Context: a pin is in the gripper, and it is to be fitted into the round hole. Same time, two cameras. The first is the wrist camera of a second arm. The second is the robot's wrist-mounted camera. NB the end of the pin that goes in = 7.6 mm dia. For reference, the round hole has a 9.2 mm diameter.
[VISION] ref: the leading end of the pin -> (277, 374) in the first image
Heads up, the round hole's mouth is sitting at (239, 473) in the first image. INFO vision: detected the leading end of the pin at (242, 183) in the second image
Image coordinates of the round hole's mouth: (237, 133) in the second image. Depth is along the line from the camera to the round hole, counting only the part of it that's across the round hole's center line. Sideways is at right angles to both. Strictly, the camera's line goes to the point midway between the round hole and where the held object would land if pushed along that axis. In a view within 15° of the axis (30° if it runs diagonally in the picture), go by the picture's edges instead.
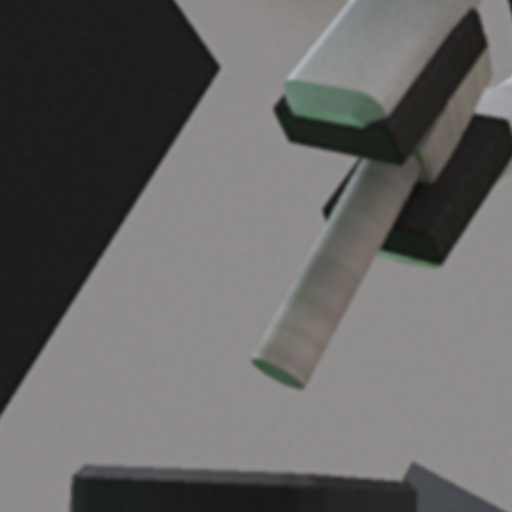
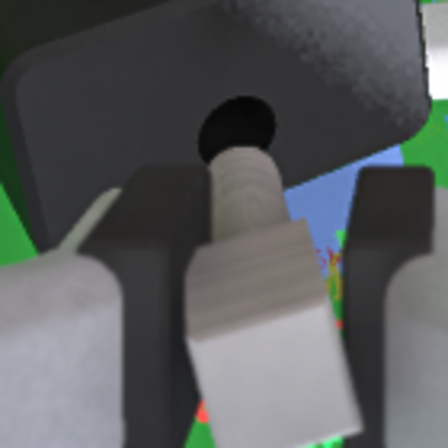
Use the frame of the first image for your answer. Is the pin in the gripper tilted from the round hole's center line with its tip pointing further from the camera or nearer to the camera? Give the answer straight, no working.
Nearer

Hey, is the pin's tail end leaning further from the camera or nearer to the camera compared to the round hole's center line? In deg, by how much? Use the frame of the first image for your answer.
8° further

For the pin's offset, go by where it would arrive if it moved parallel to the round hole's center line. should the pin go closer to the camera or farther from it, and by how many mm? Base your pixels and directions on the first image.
closer to the camera, 3.0 mm

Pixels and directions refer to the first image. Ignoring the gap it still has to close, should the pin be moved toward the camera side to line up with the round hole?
Yes

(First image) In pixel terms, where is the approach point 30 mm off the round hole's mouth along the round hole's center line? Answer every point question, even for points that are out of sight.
(253, 231)

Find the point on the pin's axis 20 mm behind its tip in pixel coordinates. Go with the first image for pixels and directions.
(349, 242)

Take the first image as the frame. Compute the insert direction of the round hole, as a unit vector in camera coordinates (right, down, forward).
[-0.04, 0.99, -0.15]

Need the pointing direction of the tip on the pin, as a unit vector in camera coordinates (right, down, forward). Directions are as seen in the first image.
[-0.45, 0.84, -0.30]

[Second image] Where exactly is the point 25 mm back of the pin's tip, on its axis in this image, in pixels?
(254, 258)

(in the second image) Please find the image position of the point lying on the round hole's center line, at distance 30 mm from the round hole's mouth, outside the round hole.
(357, 283)

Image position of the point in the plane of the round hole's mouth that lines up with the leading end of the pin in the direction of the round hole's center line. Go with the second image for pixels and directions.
(197, 126)

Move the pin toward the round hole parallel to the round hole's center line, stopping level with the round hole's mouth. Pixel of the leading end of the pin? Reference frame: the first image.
(272, 474)
